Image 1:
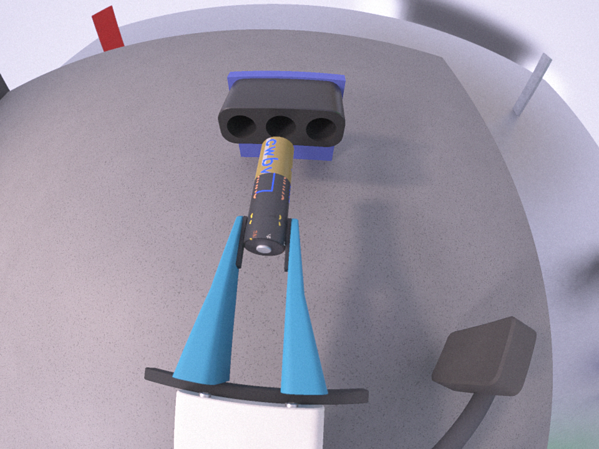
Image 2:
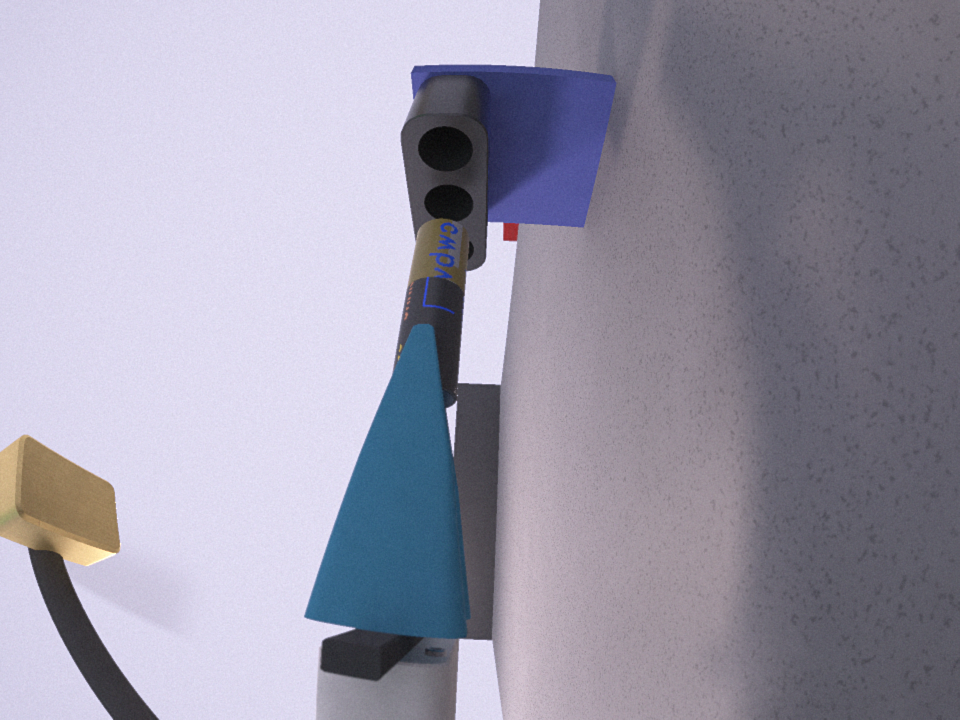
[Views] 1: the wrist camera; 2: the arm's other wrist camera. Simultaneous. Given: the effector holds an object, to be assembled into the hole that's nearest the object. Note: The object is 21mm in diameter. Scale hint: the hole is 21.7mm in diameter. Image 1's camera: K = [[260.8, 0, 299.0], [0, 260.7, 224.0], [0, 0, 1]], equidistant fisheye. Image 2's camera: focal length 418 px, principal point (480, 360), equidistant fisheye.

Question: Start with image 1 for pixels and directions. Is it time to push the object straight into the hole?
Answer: Yes. It's lined up and straight, so guide it straight in.
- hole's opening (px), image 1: (280, 127)
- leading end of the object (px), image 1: (277, 148)
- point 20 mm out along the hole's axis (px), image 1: (278, 146)
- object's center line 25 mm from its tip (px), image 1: (273, 177)
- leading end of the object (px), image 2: (443, 237)
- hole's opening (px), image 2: (448, 204)
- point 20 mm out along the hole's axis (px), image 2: (444, 234)
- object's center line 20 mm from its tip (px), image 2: (438, 274)
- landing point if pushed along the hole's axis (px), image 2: (448, 204)
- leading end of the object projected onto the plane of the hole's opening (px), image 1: (281, 127)
